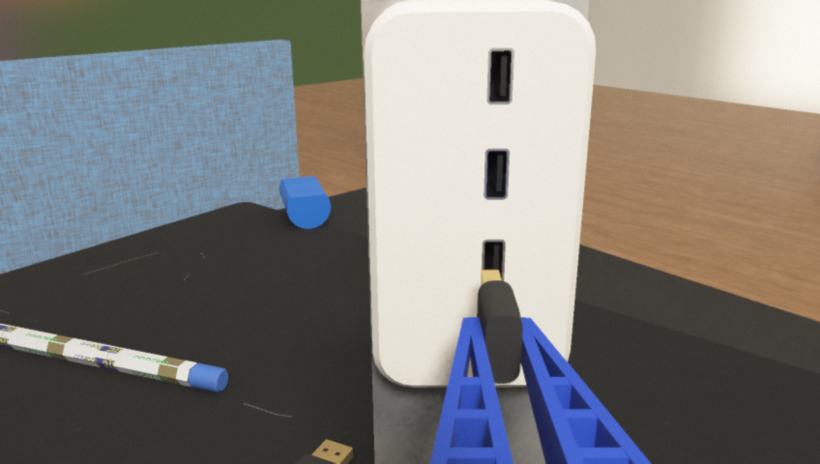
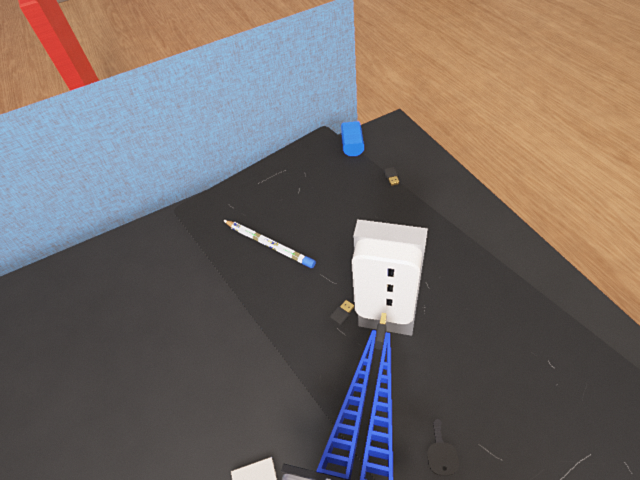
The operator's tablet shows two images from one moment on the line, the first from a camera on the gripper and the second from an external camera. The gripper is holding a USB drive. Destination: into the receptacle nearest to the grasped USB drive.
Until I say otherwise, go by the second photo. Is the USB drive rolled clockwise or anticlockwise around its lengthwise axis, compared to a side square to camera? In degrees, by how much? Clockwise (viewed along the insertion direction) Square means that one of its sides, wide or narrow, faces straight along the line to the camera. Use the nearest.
Hard to tell from this view: probably between 13.0 degrees clockwise and 23.0 degrees anticlockwise. A closer look or another angle would help.

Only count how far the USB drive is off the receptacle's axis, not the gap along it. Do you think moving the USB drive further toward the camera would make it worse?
No

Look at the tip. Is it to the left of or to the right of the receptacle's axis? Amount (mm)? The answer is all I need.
Left, 2.5 mm

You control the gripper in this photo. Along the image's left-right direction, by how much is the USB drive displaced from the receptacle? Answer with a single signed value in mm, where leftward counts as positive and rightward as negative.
+2.5 mm

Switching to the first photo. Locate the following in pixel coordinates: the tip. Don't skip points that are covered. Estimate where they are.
[488, 291]

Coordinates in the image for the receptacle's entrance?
[493, 263]

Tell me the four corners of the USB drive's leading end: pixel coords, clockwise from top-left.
[480, 269], [498, 269], [496, 312], [479, 312]

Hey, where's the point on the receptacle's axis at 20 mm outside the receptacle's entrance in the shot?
[502, 295]

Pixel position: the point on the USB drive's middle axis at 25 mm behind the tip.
[500, 340]

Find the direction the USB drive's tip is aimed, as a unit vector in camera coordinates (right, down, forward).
[0.00, -0.35, 0.94]

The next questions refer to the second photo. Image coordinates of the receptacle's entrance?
[389, 302]

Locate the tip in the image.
[384, 315]

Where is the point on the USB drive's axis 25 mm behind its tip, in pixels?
[379, 340]

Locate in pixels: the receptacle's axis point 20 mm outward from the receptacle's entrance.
[386, 321]

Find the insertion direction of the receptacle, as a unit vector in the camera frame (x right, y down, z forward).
[0.23, -0.78, 0.58]

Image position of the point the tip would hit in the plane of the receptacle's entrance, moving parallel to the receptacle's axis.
[386, 302]

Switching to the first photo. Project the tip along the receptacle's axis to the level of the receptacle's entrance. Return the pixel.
[483, 269]
